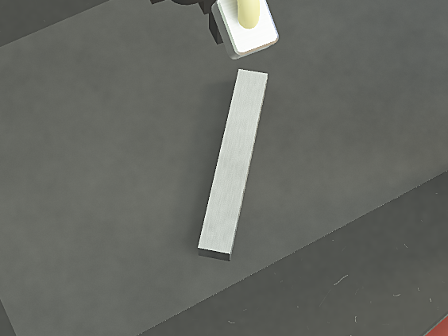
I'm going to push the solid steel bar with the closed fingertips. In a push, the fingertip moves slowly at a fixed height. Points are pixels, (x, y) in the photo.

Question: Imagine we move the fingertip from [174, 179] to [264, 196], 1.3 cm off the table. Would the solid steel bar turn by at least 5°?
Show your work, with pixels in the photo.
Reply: In the photo, it goes mostly right.
The center of mass is at [234, 160].
The push's line passes below the center of mass.
Pushing right, below the center of mass, turns it counterclockwise.
Answer: Yes.
